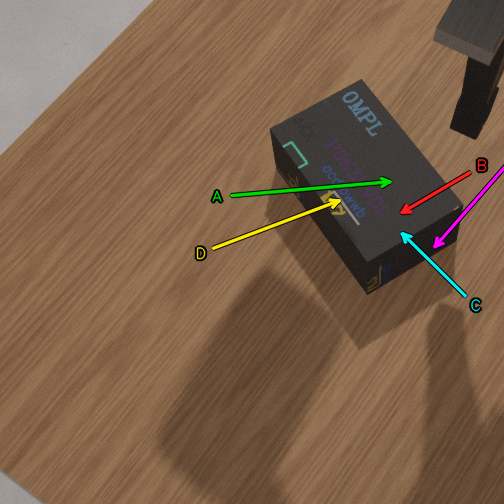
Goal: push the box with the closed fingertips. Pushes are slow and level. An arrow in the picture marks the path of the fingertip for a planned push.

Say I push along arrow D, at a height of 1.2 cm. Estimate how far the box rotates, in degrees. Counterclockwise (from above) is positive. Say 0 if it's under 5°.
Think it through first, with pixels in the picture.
The push goes from (213, 248) to (338, 200).
In the picture, it goes mostly right.
The center of mass is at (364, 185). Projected to the push's height, it's at (364, 190).
The push's line passes through the center of mass.
Pushing right, through the center of mass, slides it with almost no turn.
Answer: 0
